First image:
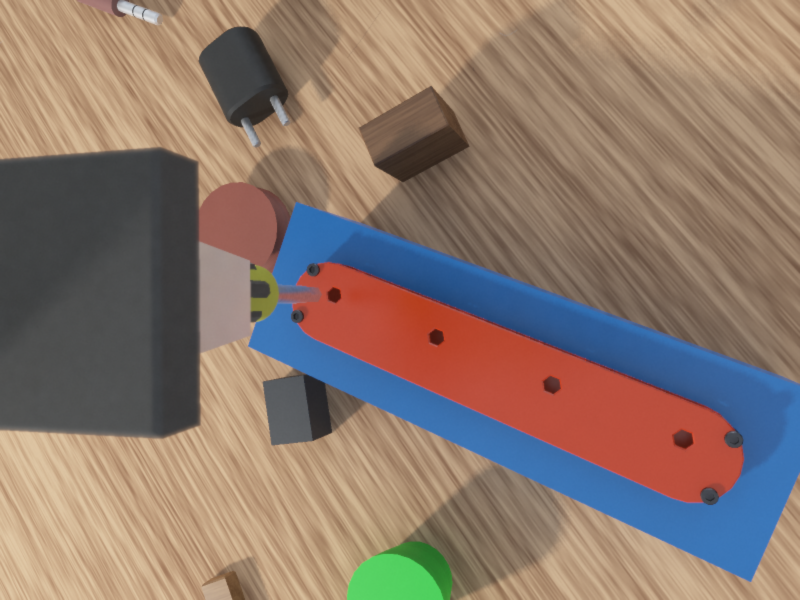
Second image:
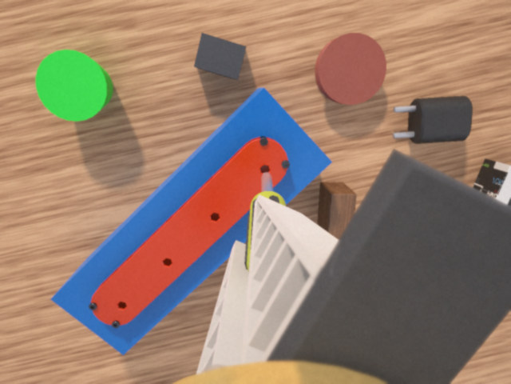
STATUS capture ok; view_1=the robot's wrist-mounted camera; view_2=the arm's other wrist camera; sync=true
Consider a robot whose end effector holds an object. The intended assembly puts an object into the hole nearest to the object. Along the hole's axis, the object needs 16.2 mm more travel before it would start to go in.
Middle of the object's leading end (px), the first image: [314, 294]
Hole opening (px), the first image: [333, 294]
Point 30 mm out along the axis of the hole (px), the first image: [293, 293]
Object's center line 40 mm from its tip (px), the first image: [261, 293]
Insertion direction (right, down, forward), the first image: [0.34, 0.01, 0.94]
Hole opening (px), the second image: [265, 169]
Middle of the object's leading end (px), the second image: [266, 176]
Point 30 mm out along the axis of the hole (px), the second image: [269, 181]
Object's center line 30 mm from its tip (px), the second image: [267, 195]
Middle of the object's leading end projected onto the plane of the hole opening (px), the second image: [264, 170]
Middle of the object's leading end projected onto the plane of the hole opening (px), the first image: [335, 295]
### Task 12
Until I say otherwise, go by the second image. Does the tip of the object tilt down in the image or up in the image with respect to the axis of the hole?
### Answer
Up
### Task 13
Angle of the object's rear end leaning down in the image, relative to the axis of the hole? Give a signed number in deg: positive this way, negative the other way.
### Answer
5
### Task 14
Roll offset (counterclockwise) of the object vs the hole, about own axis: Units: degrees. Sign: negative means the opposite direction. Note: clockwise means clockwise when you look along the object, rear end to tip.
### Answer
21
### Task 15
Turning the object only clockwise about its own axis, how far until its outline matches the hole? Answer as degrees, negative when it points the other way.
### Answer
21
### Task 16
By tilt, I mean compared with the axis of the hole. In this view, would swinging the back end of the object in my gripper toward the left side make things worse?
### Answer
Yes
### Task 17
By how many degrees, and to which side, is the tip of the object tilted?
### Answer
3° to the right
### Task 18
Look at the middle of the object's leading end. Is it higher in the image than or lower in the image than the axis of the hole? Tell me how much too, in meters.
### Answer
Lower, 0.0004 m
